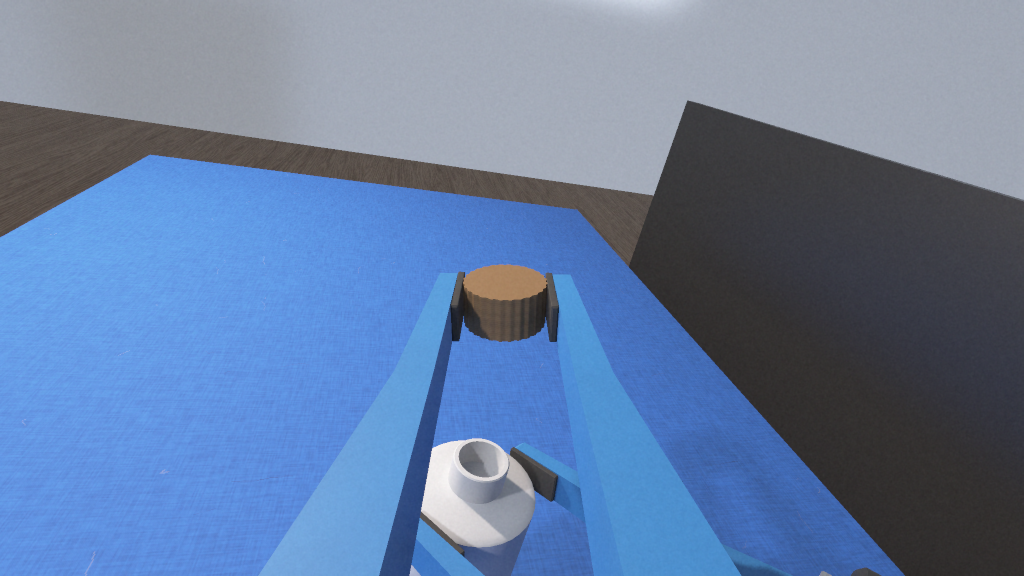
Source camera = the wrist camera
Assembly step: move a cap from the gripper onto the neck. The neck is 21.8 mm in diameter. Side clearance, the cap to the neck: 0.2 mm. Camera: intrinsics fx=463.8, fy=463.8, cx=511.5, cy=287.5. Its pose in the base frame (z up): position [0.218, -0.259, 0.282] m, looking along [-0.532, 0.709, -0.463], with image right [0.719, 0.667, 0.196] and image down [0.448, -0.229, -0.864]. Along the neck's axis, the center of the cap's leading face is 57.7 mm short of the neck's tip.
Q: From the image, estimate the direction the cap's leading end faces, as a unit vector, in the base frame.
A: [0.16, 0.09, -0.98]
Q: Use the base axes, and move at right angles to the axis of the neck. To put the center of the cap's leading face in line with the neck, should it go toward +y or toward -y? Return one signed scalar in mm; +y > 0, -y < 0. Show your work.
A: Move to the right ≈ 5.2 mm, along [0.82, 0.57, -0.03]
Move further from the camera ≈ -4.1 mm, along [-0.57, 0.82, -0.06]
y: 5.2 × 0.57 + -4.1 × 0.82 = -0.4 mm
Answer: -0.4
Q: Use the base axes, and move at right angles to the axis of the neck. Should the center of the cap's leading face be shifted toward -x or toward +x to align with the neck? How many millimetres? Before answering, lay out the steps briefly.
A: Move to the right ≈ 5.2 mm, along [0.82, 0.57, -0.03]
Move further from the camera ≈ -4.1 mm, along [-0.57, 0.82, -0.06]
x: 5.2 × 0.82 + -4.1 × -0.57 = 6.6 mm
Answer: +x, 6.6 mm
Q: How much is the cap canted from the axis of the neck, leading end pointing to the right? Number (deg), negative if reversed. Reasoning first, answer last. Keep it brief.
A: Leading end at (504, 320)
10 mm back along its center line: (505, 293)
If it were straight, that would be at (511, 293)
The difference has a component of 6.5 px to the left
At about 3.04 px/mm, that's 6.5 / 3.04 = 2.1 mm
Its rear end leans asin(2.1 / 10) = 12° that way, so its leading end points to the right
Answer: 12
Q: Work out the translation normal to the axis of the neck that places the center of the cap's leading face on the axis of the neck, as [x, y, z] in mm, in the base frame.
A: [6.6, -0.5, 0.1]
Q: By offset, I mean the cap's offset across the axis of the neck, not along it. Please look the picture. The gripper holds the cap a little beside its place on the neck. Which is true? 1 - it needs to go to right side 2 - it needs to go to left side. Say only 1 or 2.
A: 1
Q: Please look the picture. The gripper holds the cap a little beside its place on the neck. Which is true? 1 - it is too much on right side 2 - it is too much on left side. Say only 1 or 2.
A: 2
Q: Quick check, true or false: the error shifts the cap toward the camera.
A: False
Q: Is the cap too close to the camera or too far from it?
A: Too far
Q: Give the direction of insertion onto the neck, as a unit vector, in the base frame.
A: [0.01, -0.07, -1.00]
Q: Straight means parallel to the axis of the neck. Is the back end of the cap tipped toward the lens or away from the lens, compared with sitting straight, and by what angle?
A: Toward the lens, 3°
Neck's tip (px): (481, 458)
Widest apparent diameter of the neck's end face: 55 px
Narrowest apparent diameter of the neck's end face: 41 px
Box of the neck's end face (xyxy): [454, 438, 508, 480]
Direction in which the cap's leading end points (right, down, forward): [-0.02, 0.90, 0.44]
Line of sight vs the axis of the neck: 46°
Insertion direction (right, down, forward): [-0.23, 0.88, 0.41]
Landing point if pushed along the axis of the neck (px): (471, 447)
